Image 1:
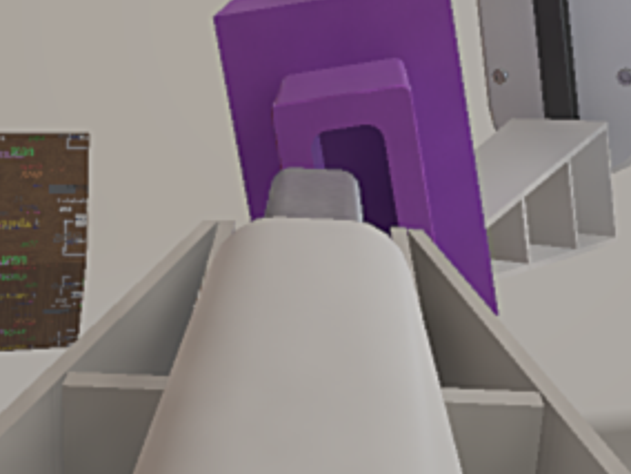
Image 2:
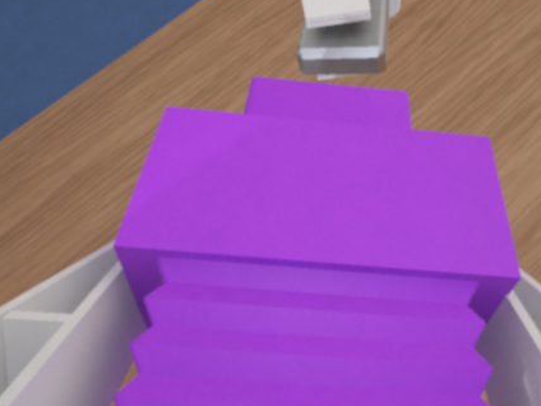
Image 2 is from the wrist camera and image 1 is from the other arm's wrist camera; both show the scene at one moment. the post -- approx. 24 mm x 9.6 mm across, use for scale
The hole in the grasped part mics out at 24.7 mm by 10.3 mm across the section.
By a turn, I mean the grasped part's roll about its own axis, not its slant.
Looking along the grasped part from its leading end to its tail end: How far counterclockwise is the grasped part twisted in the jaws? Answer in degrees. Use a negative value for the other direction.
2
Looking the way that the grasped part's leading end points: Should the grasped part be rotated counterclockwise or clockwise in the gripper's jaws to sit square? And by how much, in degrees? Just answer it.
counterclockwise, 2 deg
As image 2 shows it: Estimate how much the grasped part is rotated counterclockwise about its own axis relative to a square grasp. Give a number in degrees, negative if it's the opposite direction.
-2
